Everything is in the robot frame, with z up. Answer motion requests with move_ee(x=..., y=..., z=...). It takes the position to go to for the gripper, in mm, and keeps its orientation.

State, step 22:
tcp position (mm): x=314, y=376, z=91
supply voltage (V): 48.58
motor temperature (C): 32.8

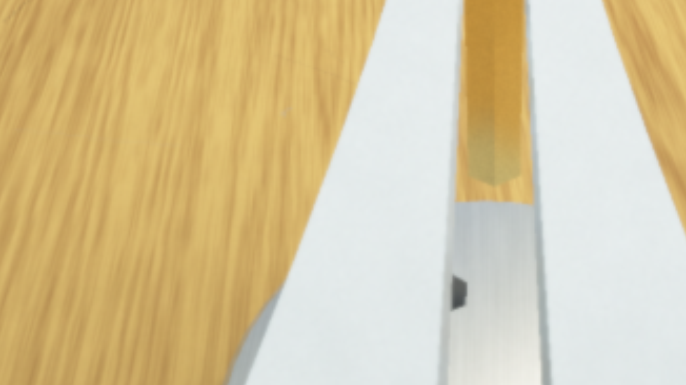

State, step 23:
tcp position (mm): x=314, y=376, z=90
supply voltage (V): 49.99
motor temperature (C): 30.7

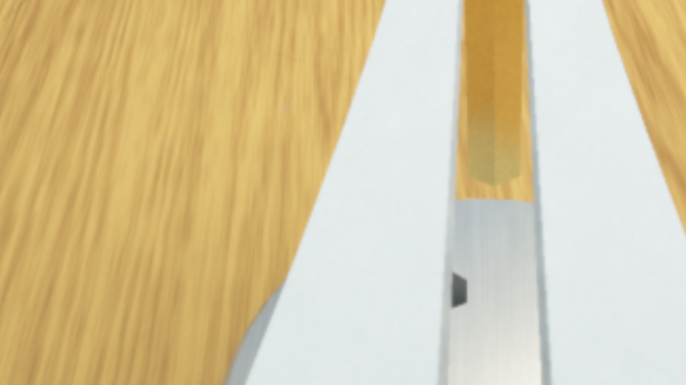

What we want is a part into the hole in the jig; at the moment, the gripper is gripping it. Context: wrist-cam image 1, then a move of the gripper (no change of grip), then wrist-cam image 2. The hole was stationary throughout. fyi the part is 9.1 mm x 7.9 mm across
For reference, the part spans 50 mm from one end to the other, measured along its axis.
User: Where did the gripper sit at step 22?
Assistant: x=314, y=376, z=91
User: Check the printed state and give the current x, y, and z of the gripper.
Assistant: x=314, y=376, z=90
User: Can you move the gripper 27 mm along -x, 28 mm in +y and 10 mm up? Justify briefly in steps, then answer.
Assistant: Now at x=314, y=376, z=90
Move by x=-27, y=28, z=10
x: 314 - 27 = 287
y: 376 + 28 = 404
z: 90 + 10 = 100
Answer: move_ee(x=287, y=404, z=100)
